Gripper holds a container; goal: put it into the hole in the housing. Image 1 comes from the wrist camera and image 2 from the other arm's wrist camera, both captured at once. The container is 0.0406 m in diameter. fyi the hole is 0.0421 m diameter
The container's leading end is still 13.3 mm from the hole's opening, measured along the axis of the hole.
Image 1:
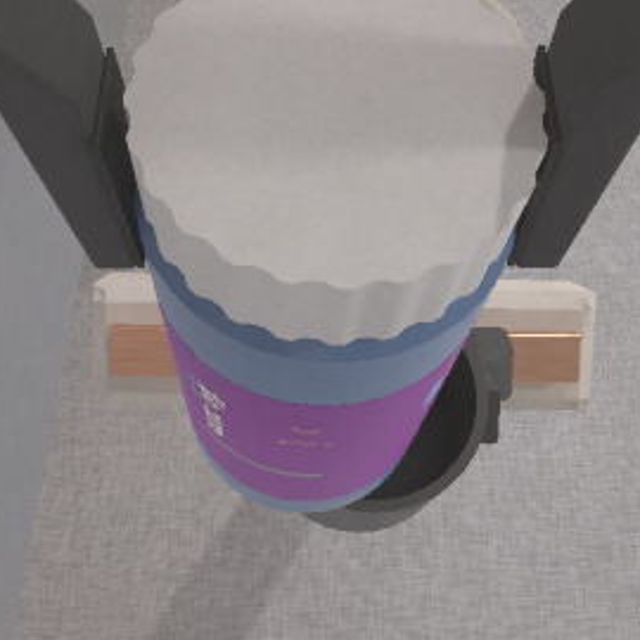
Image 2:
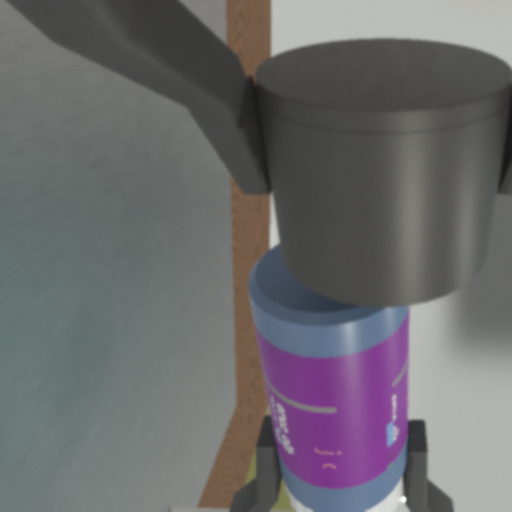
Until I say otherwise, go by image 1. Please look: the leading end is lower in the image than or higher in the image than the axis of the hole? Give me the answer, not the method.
Lower
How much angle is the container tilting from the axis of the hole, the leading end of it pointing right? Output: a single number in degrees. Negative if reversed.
-1
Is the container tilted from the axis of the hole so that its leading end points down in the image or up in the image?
Down
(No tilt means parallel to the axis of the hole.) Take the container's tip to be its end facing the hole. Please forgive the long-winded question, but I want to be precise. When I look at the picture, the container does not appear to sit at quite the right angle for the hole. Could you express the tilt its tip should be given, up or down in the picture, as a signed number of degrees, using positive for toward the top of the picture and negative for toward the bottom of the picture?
+5°
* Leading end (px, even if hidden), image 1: (303, 402)
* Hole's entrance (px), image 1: (371, 392)
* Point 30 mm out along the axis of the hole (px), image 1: (389, 346)
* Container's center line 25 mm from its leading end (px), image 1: (309, 350)
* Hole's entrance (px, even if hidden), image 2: (384, 234)
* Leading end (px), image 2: (329, 264)
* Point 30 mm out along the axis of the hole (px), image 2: (384, 327)
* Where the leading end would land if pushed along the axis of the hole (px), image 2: (326, 220)
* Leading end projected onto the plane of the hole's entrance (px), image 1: (301, 418)
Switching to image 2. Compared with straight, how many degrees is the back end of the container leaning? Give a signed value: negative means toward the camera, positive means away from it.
-5°
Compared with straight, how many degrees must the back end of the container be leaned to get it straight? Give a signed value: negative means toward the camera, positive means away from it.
+5°
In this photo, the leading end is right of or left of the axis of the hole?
Left
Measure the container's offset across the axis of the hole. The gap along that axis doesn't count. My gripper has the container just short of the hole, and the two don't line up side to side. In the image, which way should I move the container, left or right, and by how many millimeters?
Right, 13.4 mm
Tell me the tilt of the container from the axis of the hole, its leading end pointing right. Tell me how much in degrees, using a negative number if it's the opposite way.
0
